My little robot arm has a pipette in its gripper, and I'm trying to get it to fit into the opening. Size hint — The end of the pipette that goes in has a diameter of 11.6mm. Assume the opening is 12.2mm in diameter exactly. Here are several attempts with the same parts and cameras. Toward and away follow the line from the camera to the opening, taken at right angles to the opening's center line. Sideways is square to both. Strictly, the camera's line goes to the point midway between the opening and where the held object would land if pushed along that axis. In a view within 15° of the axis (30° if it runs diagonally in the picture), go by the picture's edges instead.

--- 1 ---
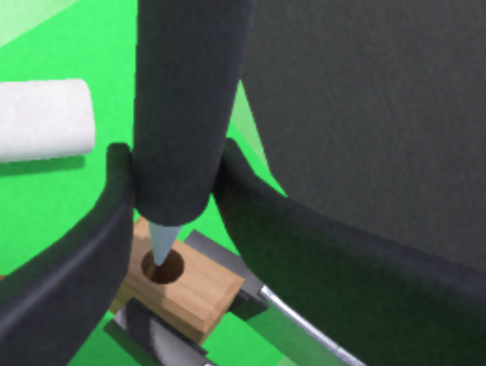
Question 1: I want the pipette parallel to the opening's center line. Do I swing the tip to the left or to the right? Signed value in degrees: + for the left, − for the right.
0

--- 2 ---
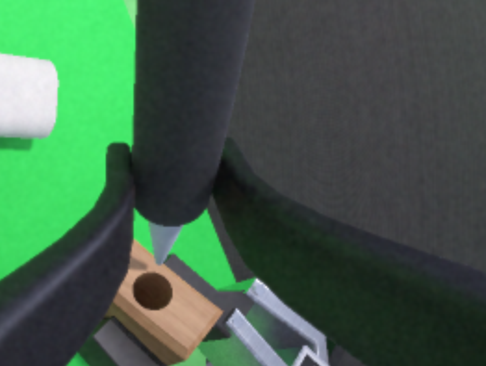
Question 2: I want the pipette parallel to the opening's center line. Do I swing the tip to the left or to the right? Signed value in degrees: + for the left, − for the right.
17

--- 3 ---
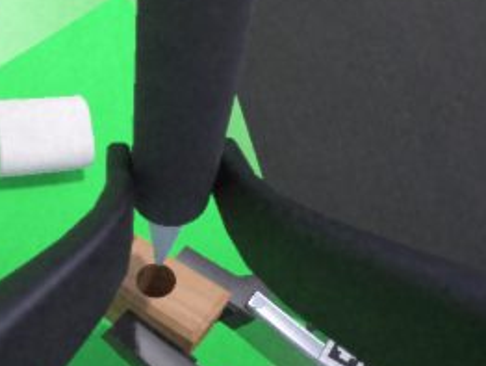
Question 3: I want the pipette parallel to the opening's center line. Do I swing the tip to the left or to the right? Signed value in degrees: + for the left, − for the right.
0

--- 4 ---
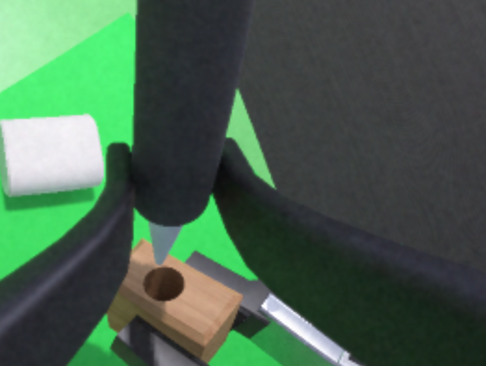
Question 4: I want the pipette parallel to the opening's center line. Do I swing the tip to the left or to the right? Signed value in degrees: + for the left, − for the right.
-3

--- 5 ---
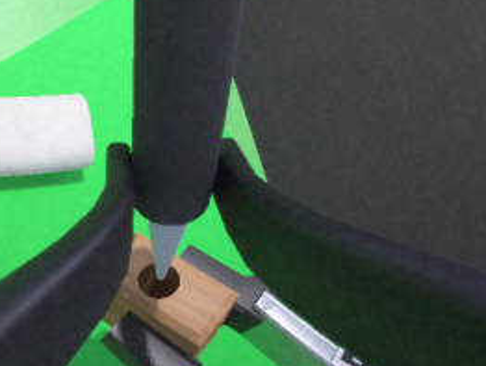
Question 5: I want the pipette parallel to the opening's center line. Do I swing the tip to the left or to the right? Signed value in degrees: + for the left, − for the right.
1

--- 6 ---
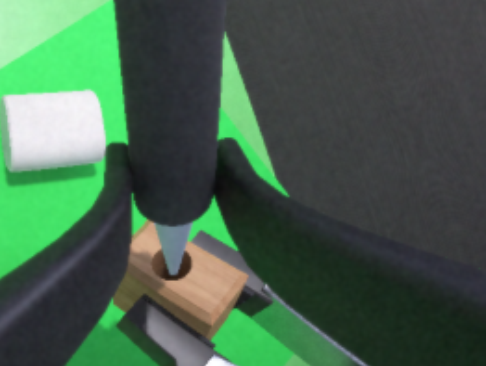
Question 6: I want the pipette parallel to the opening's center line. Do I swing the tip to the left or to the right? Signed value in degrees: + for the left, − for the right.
4

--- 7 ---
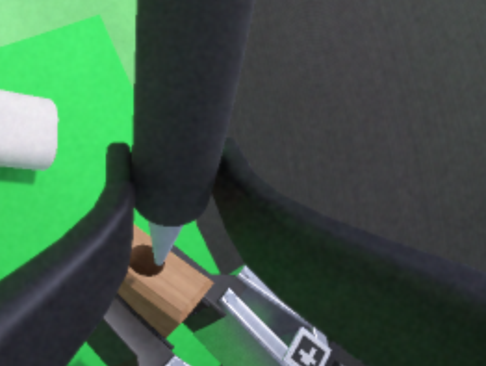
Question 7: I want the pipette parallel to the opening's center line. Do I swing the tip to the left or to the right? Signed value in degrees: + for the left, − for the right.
10

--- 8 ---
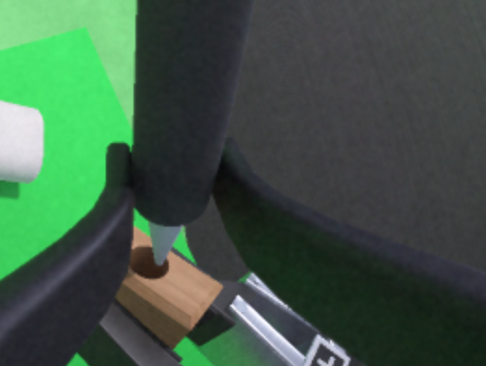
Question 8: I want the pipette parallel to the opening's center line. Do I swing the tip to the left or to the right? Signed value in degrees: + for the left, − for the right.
9
